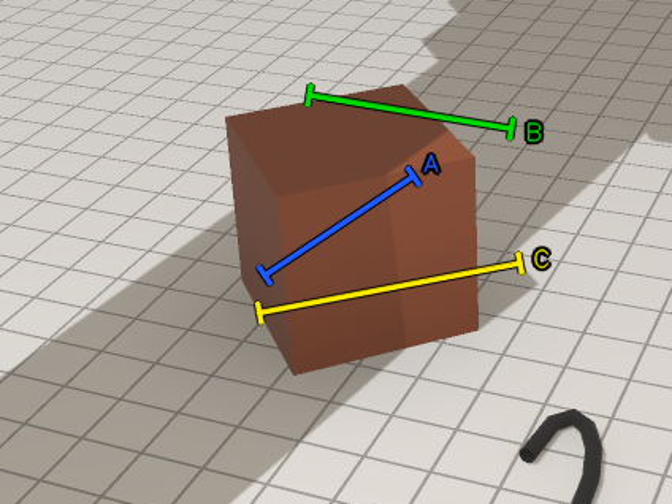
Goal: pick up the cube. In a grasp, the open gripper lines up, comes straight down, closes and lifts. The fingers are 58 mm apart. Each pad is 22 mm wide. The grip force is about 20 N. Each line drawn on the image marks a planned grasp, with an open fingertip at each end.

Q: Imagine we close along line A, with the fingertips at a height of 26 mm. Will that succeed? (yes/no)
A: no
